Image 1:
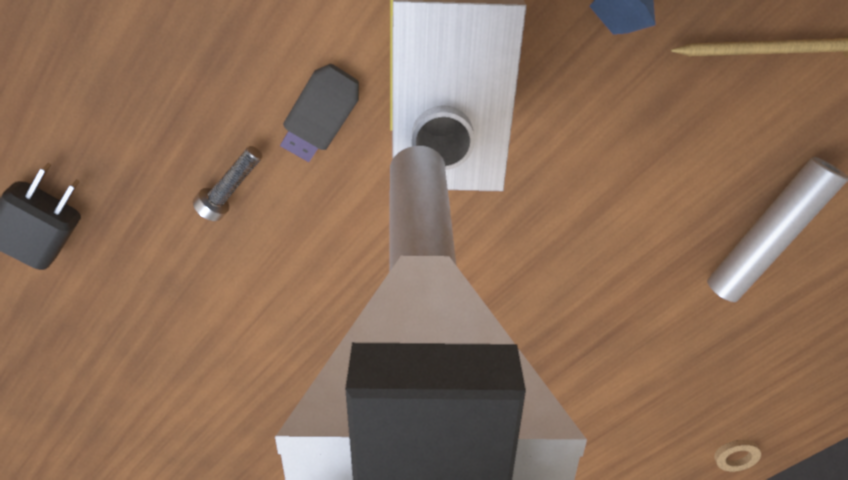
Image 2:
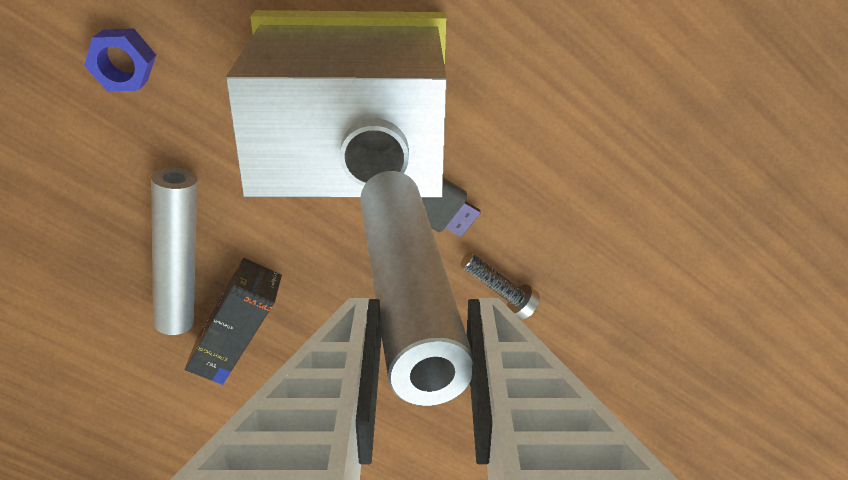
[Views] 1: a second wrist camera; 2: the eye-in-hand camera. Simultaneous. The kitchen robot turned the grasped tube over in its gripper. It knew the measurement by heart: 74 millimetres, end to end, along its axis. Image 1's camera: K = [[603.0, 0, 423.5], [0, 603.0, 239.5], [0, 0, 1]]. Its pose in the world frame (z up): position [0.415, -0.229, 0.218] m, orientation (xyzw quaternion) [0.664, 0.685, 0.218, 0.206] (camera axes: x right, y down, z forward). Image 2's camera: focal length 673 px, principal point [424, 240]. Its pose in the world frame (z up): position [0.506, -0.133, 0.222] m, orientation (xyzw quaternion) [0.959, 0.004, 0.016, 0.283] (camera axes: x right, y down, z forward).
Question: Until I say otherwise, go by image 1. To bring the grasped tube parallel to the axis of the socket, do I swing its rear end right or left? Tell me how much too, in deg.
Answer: Left, 2°
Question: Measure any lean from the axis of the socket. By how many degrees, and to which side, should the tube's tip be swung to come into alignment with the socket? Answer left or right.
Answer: 2 degrees, right
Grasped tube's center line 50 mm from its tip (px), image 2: [414, 300]
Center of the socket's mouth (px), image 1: [443, 142]
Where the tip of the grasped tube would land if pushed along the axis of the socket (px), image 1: [417, 154]
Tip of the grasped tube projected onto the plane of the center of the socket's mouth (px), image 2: [390, 182]
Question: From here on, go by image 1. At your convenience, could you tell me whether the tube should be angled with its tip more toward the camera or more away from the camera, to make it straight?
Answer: Away
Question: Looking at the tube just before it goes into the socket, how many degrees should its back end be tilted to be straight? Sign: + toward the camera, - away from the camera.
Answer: +7°
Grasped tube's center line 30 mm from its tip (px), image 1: [421, 234]
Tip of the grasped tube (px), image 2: [390, 198]
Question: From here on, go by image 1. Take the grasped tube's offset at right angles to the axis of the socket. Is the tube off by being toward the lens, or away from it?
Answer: Away from the lens, 4.1 mm.
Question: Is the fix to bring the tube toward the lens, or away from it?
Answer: Toward the lens, 4.1 mm.
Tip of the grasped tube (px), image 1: [417, 169]
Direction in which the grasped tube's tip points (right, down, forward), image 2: [-0.15, -0.51, 0.85]
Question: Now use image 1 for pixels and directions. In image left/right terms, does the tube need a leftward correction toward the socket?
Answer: No
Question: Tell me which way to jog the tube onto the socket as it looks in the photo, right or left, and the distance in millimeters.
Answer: Right, 8.2 millimeters
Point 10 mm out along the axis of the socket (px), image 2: [373, 173]
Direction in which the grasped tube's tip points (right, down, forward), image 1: [-0.04, -0.67, 0.74]
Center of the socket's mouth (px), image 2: [374, 157]
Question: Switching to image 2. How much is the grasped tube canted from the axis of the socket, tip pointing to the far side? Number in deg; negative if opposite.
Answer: 3
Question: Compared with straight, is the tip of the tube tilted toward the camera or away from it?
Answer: The tip is tilted 3° away from the camera.
